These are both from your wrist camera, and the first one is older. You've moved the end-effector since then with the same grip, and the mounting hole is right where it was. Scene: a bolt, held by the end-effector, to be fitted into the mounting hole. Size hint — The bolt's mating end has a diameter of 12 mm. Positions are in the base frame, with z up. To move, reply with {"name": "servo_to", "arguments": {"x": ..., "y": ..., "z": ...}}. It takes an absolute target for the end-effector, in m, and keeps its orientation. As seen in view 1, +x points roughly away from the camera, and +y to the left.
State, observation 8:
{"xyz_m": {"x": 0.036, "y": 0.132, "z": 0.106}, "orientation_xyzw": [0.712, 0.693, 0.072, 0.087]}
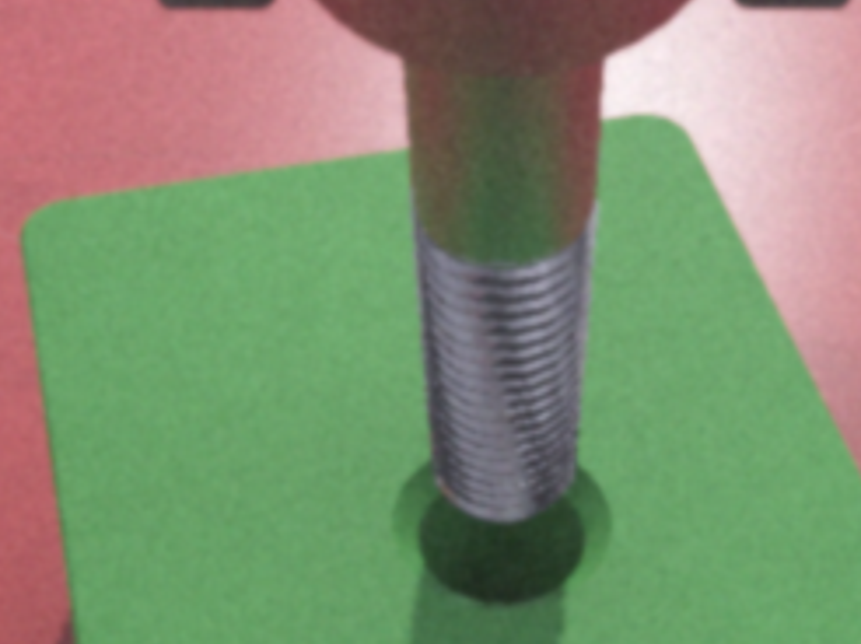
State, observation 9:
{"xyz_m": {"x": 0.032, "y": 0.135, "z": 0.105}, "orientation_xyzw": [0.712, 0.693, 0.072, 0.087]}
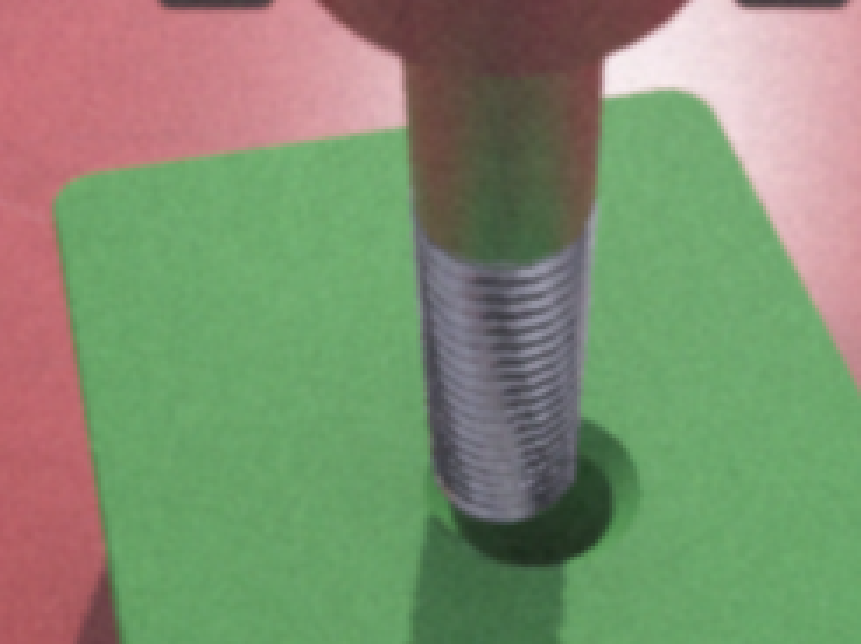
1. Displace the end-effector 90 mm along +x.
{"name": "servo_to", "arguments": {"x": 0.122, "y": 0.135, "z": 0.105}}
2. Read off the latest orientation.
[0.712, 0.693, 0.072, 0.087]
